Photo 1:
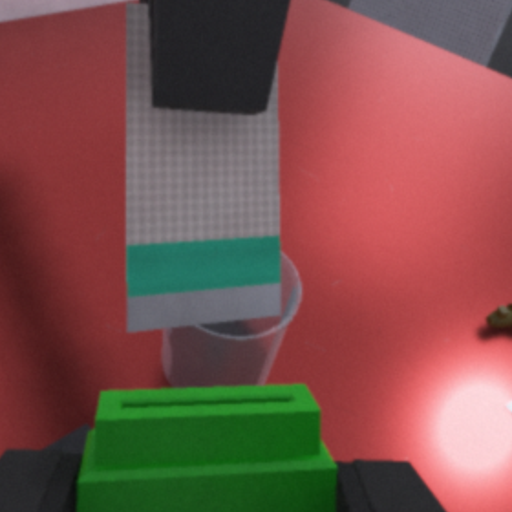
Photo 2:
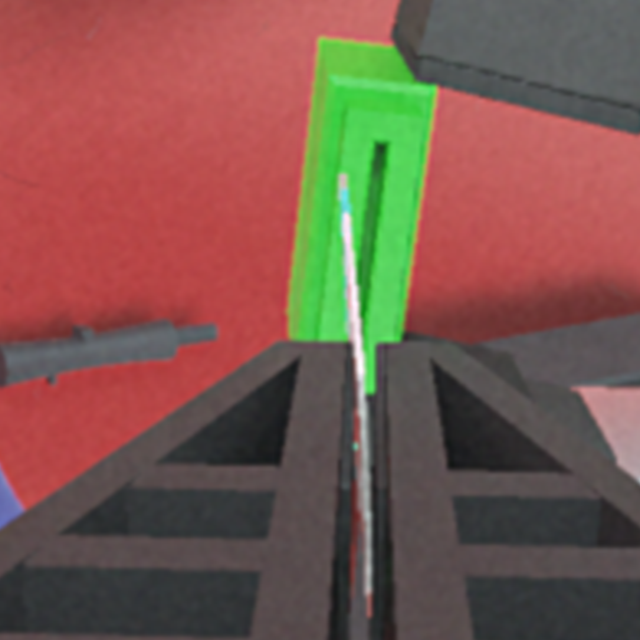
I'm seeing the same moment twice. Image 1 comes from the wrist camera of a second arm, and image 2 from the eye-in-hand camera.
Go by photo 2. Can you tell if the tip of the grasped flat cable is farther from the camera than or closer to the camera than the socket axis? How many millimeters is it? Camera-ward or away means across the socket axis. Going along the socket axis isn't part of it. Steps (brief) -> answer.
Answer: Photo 2: tip at [348, 287], socket at [367, 256]
Photo 1: tip at [207, 322], socket at [208, 400]
Let g be the gap along the axis, d the offset away from photo 2's camera, and s the offset to the right in photo 2
s ≈ -2.1 mm
In photo 2 it looks 2.1 mm out along the axis: 0.32 g + 0.95 d + 0.02 s = 2.1
In photo 1 it looks 8.4 mm out along the axis: 0.89 g - 0.19 d - 0.4 s = 8.4
Solving: g = 8.4 mm, d = -0.6 mm
=> 0.6 mm closer
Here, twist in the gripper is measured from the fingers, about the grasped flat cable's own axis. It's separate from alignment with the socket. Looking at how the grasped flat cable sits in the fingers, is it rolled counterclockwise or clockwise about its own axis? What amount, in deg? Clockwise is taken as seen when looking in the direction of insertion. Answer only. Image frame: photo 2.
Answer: 4° counterclockwise
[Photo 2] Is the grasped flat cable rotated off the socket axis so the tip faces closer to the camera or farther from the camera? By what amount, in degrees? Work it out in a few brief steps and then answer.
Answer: Tip at [348, 287]
30 mm back along its center line: [362, 456]
If it were straight, that would be at [377, 443]
The difference has a component of 9.8 px farther from the camera
At about 14.18 px/mm, that's 9.8 / 14.18 = 0.7 mm
Its tail end leans asin(0.7 / 30) = 1° that way, so its tip points closer to the camera
=> 1° closer
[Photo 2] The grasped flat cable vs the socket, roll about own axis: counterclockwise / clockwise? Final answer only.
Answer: Counterclockwise
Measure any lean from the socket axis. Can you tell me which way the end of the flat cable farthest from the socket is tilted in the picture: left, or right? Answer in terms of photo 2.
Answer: Left
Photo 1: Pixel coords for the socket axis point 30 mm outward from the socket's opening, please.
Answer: [215, 144]
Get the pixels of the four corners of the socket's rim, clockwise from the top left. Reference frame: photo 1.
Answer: [121, 401], [290, 394], [293, 400], [120, 407]
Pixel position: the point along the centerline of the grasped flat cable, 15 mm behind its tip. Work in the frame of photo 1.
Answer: [206, 198]
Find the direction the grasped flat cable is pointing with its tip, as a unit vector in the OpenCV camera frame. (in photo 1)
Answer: [0.01, 1.00, -0.03]
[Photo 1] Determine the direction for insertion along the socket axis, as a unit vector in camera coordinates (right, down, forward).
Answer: [-0.03, 1.00, -0.01]
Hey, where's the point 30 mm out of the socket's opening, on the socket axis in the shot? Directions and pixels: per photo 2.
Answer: [399, 393]
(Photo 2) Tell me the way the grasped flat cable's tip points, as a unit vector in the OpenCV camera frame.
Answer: [-0.05, -0.41, 0.91]
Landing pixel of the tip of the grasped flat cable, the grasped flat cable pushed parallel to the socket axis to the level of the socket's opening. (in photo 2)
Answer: [342, 255]
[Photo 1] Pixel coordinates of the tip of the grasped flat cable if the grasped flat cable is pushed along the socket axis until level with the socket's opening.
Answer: [205, 391]
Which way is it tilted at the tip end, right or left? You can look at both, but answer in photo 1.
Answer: right
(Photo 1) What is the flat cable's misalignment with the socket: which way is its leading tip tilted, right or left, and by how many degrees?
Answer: Right, 2 degrees
